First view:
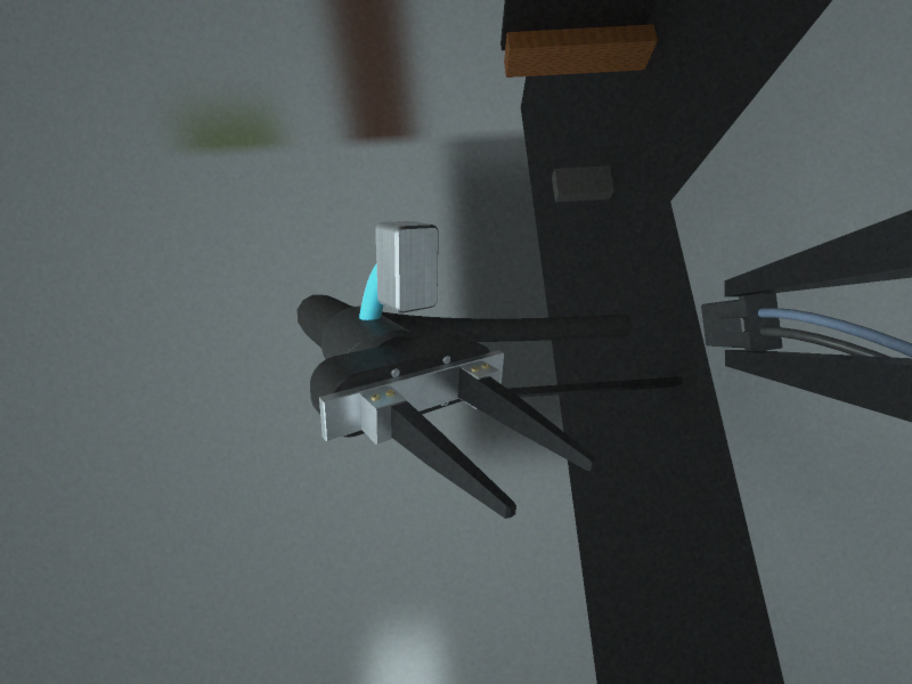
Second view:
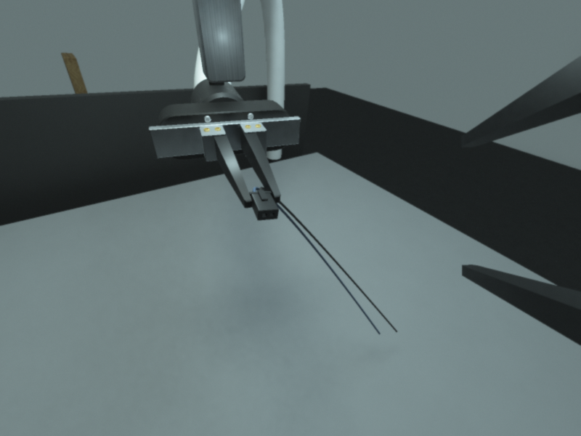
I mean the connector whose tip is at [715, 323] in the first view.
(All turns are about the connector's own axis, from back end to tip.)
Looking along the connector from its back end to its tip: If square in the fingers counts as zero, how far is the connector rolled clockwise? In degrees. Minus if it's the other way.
-6.9

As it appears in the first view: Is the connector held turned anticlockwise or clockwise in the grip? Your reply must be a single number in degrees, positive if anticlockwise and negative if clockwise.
6.9

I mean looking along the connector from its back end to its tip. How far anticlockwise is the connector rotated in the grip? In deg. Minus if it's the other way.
6.9

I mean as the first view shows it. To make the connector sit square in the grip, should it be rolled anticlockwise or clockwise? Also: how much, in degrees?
6.9° clockwise
